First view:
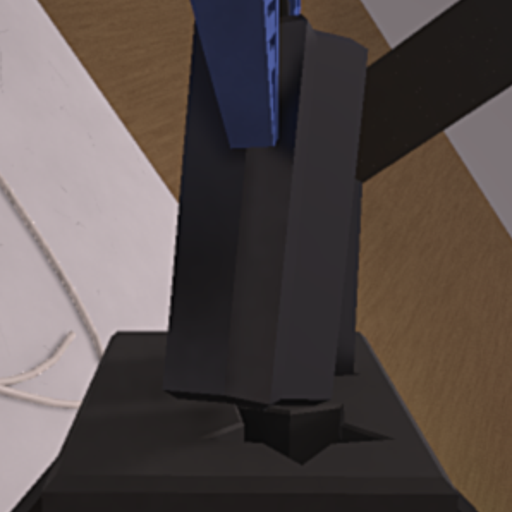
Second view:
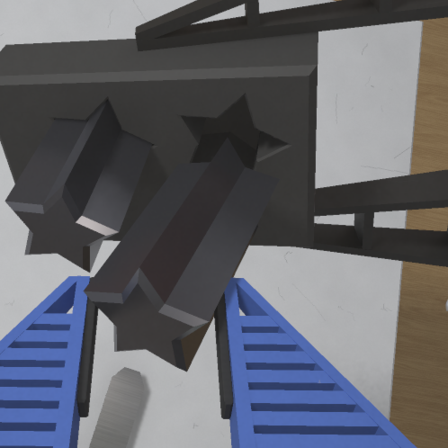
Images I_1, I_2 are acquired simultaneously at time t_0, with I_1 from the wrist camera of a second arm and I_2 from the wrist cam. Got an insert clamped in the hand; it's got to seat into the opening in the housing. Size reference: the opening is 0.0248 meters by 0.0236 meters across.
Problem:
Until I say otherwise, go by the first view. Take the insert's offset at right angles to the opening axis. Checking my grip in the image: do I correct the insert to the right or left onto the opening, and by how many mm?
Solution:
Right, 7 mm
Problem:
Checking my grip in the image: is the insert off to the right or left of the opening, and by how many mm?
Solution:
Left, 7 mm
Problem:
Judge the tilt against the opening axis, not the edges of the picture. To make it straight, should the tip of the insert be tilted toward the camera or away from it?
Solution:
The tip should be tilted 11.0° away from the camera.
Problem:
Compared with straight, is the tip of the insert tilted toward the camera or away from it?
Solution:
The tip is tilted 11.0° toward the camera.
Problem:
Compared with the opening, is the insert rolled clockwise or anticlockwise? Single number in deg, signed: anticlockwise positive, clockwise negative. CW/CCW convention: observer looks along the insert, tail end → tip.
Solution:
15.3
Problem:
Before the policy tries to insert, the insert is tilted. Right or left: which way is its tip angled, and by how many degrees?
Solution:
Left, 4.4 degrees
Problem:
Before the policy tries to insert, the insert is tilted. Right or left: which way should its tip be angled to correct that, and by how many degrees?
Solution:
Right, 4.4 degrees
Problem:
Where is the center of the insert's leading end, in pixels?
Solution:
(239, 399)
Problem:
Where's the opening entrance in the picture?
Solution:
(293, 428)
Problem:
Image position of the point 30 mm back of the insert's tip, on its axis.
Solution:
(260, 177)
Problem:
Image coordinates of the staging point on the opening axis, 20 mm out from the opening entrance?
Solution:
(297, 285)
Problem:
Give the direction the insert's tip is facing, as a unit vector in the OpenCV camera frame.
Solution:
[-0.09, 0.99, 0.11]
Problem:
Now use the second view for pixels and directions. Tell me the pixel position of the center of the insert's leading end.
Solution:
(229, 182)
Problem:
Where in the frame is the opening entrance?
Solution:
(229, 145)
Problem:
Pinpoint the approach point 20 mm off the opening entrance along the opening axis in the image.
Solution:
(217, 199)
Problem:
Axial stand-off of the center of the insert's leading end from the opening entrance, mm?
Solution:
4 mm
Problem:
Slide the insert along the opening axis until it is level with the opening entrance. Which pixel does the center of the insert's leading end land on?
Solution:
(231, 172)
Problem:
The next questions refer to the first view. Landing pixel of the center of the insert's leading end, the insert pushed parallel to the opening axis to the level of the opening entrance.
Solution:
(239, 427)
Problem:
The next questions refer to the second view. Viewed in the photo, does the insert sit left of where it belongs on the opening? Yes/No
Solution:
No
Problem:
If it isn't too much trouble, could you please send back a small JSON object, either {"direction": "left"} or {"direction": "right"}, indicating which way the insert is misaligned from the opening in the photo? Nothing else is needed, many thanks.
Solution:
{"direction": "right"}
